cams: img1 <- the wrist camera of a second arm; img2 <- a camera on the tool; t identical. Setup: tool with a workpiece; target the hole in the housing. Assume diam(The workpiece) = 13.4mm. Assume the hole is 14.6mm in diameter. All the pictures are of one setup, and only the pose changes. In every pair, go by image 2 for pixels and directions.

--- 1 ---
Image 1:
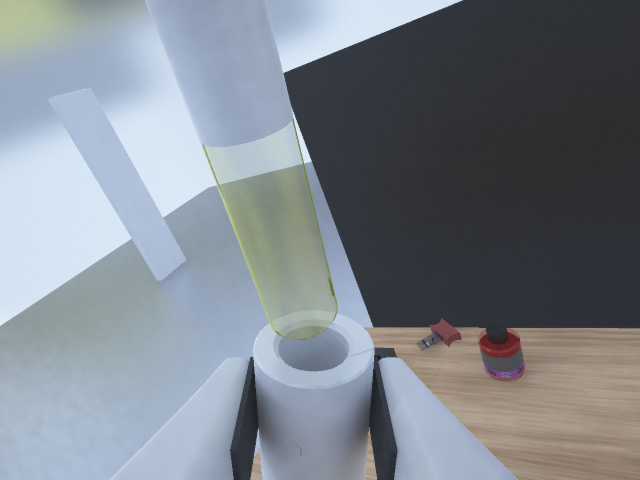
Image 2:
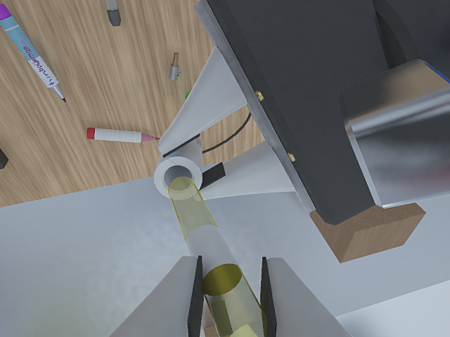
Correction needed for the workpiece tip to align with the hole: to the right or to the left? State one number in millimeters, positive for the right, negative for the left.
-2.2
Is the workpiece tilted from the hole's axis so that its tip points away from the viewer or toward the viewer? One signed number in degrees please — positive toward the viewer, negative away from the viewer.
0.6

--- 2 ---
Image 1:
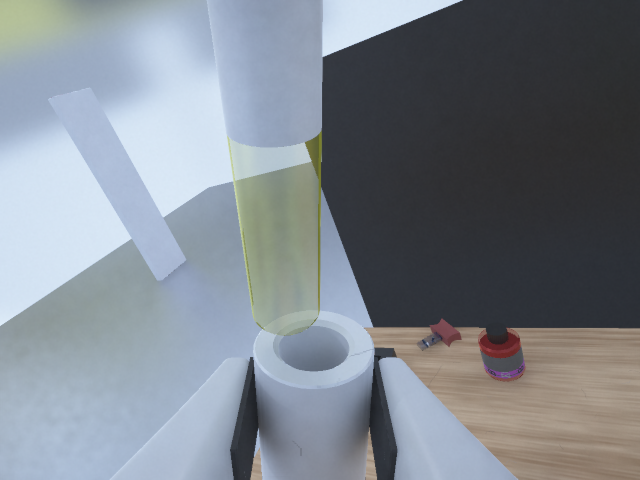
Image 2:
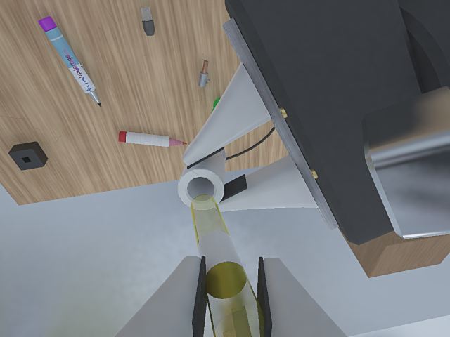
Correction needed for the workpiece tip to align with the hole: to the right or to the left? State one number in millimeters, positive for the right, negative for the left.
-3.0
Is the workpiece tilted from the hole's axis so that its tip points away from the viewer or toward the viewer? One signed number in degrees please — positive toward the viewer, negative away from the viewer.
-9.7
